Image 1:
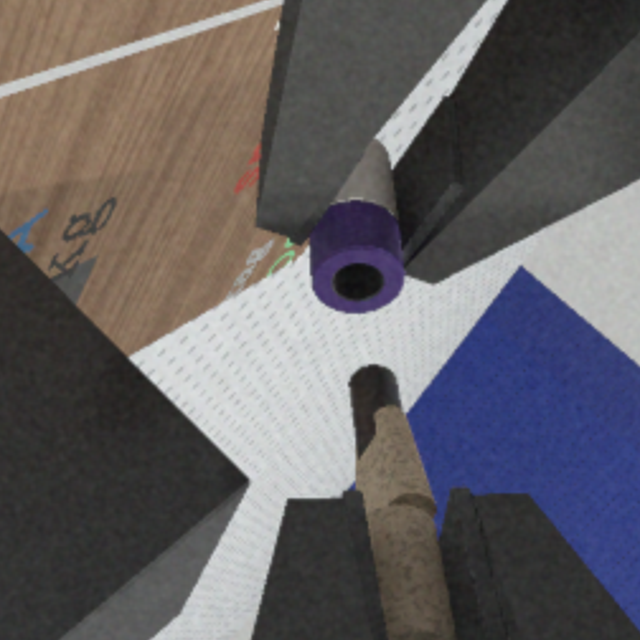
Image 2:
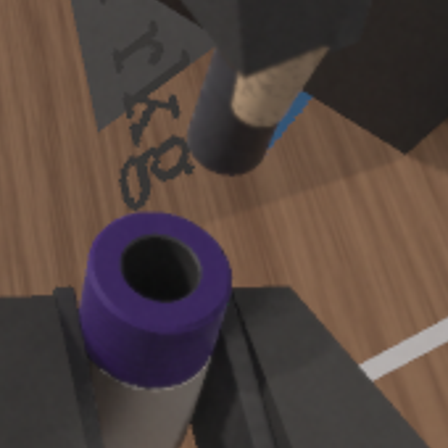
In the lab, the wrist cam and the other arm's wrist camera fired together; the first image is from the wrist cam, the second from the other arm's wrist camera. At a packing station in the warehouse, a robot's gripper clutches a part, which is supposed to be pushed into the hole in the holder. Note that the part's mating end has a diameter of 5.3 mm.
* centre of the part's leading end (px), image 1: x=372, y=382
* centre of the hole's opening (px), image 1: x=357, y=282
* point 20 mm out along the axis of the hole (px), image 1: x=368, y=404
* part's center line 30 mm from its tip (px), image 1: x=405, y=600
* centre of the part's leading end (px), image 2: x=225, y=143
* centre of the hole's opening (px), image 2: x=160, y=267
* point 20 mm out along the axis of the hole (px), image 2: x=199, y=105
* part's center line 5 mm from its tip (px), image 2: x=240, y=102
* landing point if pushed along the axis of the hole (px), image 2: x=181, y=302
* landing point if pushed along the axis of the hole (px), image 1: x=361, y=261
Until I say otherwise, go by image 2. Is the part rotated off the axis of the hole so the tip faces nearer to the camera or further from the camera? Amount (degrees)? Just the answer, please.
further, 5°
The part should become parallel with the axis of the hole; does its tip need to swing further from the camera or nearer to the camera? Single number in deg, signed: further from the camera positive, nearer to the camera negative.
-5
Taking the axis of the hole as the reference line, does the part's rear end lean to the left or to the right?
right
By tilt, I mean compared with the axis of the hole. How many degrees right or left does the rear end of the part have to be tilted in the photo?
3° left.
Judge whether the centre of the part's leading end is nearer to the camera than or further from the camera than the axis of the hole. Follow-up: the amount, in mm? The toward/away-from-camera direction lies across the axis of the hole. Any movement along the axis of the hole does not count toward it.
nearer, 2.6 mm
